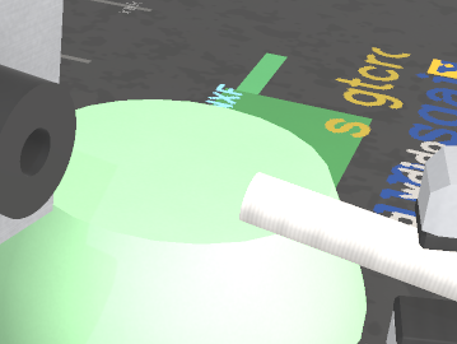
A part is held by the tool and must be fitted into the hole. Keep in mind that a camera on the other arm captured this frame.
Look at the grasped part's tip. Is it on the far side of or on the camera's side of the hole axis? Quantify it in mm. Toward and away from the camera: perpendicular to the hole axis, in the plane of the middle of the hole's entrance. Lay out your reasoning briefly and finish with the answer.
Tip at (250, 196), hole at (35, 152)
Gap along the axis ≈ 31.9 mm
Pushed straight in, it lands at (48, 124)
Its miss has a component of 3.4 px away from the camera
Scale that way ≈ 3.72 px/mm
Offset = 3.4 / 3.72 = 0.9 mm
Answer: Far side, 0.9 mm

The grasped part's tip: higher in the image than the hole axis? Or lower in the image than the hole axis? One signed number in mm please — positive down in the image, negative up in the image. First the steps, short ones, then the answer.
Tip at (250, 196), hole at (35, 152)
Gap along the axis ≈ 31.9 mm
Pushed straight in, it lands at (48, 124)
Its miss has a component of 30.2 px up in the image
Scale that way ≈ 7.18 px/mm
Offset = 30.2 / 7.18 = 4.2 mm
Answer: -4.2

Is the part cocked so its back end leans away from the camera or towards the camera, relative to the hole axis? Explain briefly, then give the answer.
If it were straight, the part would be seen about 70° from end-on
It's seen about 79° from end-on
Its back end leans 79 - 70 = 9° away from the camera, so its tip points towards the camera
Answer: Away
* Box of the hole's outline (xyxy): [20, 127, 50, 176]
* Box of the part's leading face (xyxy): [239, 172, 260, 220]
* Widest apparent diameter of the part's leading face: 52 px
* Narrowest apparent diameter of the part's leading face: 10 px
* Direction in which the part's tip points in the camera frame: [-0.86, -0.38, 0.33]
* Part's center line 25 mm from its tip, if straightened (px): (442, 265)
